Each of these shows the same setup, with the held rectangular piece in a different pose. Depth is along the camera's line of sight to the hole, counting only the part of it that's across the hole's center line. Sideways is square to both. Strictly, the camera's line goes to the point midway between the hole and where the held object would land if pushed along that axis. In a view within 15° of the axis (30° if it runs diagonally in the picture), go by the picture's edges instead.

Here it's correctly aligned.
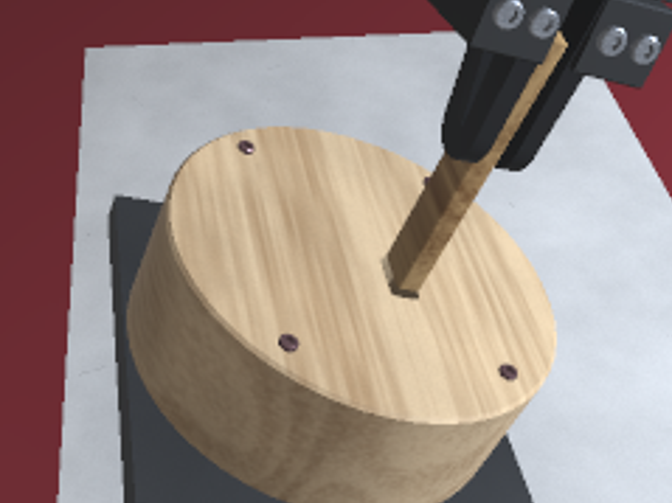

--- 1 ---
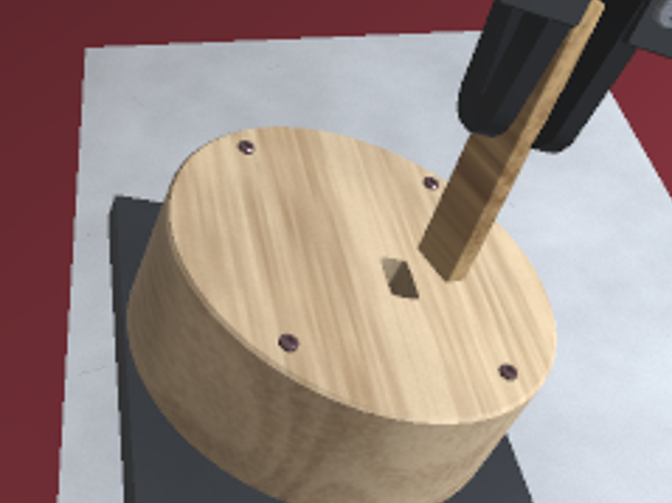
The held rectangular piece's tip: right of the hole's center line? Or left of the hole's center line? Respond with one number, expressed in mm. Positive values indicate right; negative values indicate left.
7
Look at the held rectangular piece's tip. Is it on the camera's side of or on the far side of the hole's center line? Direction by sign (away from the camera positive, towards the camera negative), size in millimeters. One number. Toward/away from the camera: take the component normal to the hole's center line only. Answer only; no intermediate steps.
-9
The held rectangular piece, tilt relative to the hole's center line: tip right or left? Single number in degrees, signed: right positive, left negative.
4.3
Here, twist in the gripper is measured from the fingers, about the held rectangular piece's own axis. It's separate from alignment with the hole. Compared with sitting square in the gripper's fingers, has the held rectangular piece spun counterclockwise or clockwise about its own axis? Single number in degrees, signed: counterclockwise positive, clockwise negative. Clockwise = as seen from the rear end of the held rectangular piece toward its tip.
20.3
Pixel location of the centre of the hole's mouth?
(399, 278)
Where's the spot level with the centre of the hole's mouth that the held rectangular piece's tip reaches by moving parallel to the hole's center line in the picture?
(412, 309)

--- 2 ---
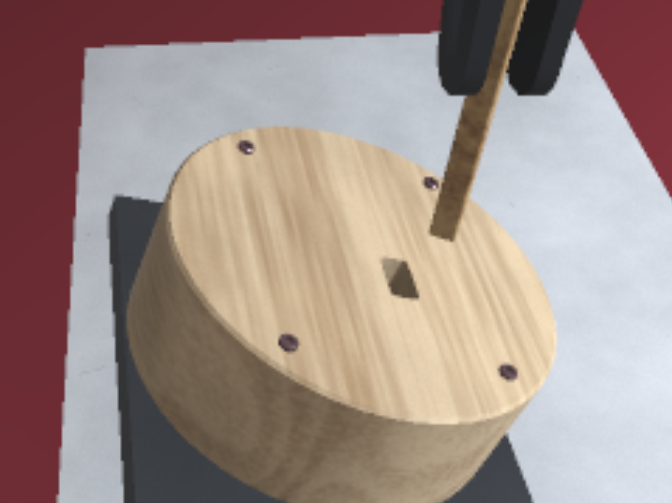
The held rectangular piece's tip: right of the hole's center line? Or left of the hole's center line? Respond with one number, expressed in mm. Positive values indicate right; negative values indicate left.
3
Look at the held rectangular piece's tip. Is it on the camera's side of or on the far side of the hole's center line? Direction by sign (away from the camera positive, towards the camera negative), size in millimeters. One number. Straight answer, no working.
-4
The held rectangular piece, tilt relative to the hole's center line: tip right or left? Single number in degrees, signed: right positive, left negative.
11.7
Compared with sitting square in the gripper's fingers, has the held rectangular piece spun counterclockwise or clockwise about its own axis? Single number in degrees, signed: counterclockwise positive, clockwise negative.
-28.5
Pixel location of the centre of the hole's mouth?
(399, 278)
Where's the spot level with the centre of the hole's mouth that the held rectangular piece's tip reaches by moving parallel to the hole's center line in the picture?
(405, 291)

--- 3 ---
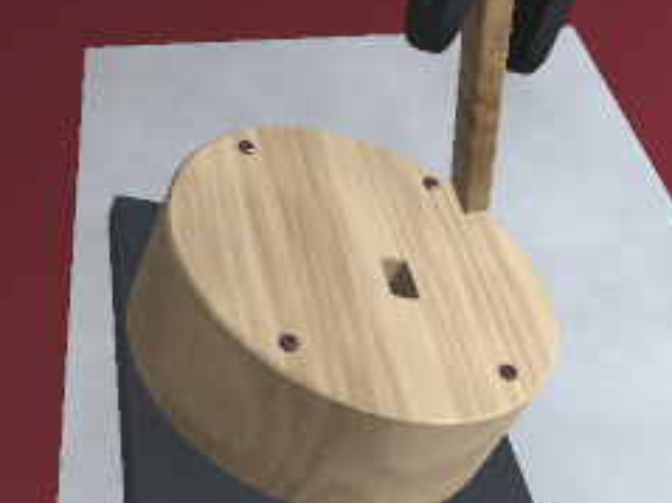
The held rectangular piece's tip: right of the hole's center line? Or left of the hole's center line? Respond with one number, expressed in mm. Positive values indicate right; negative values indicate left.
4
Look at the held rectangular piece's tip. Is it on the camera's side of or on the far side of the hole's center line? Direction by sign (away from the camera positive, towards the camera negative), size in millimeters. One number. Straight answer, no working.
3
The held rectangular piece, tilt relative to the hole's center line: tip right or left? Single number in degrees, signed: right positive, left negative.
18.6
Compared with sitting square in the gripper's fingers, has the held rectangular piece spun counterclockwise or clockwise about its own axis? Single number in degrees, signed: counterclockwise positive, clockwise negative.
0.3
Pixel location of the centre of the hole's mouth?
(399, 278)
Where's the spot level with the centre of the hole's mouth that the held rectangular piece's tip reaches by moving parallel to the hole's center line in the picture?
(417, 281)

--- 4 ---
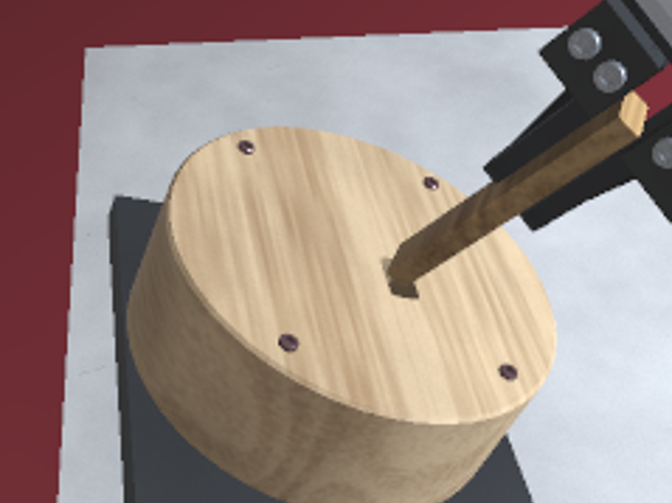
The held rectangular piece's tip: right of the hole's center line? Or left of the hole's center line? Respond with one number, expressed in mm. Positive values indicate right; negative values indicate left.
-1
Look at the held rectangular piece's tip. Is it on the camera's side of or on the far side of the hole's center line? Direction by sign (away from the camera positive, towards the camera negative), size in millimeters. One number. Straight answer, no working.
2
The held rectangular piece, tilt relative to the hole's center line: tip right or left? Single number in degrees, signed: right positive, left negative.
-20.3
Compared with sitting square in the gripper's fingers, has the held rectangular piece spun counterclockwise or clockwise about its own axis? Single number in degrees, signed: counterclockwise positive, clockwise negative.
14.8
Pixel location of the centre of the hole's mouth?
(399, 278)
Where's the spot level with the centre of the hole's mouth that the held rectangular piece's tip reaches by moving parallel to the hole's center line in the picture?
(399, 271)

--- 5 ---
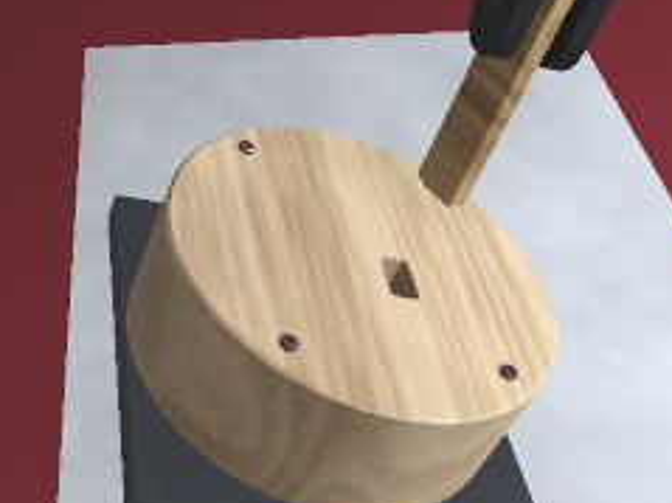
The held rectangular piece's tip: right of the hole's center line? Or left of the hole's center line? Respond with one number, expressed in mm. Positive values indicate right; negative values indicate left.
-2
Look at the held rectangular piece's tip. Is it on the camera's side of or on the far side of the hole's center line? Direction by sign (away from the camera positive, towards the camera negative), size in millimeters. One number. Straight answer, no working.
3
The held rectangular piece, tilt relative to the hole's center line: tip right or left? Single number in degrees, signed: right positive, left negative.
2.4
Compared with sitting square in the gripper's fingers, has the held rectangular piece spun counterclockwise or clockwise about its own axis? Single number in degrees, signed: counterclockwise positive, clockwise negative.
23.8
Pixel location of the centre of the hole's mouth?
(399, 278)
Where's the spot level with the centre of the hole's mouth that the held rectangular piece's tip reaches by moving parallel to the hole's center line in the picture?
(396, 266)

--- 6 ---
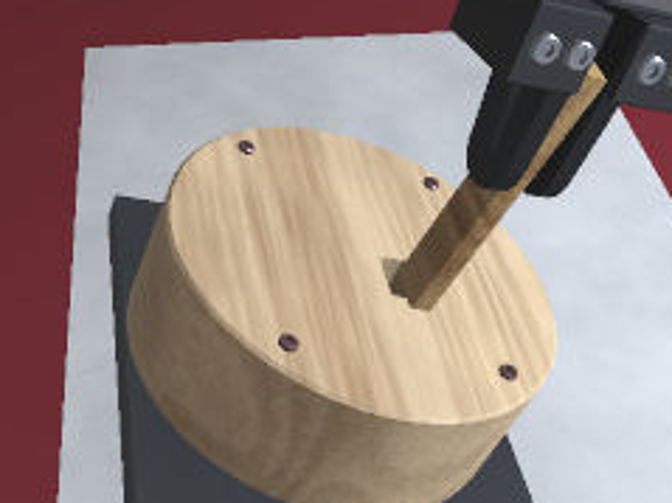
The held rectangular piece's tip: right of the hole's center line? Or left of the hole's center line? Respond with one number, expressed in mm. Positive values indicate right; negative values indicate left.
5
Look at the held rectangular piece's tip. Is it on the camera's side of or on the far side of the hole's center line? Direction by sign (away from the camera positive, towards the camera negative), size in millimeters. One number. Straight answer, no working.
-3
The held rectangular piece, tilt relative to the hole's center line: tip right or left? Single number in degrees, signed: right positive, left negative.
-4.5
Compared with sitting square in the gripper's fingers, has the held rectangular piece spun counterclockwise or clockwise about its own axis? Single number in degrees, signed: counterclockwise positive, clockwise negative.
-3.0
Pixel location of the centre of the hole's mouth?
(399, 278)
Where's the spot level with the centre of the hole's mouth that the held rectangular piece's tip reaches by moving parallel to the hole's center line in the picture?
(412, 293)

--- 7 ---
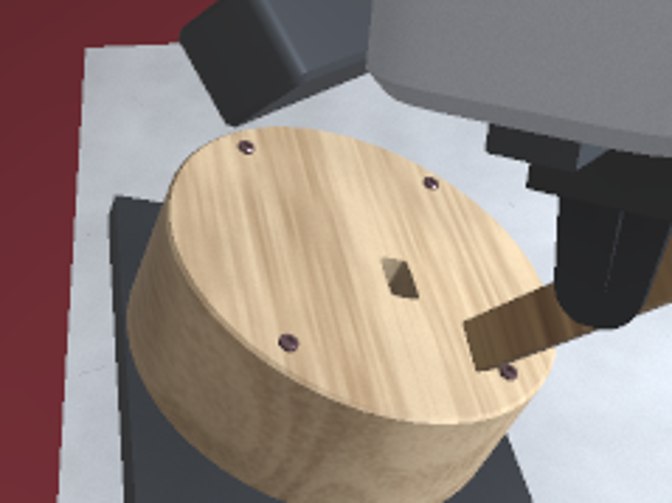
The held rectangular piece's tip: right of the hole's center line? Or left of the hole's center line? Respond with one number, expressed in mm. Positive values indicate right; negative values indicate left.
25
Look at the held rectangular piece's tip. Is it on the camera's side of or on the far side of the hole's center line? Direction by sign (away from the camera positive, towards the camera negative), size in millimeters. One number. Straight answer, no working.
-11
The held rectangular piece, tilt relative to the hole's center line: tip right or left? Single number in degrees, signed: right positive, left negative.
-21.2
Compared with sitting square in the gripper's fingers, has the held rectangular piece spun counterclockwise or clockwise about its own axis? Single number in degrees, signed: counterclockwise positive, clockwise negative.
-20.4
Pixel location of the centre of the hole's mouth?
(399, 278)
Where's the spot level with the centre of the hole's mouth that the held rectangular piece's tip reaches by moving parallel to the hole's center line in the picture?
(472, 353)
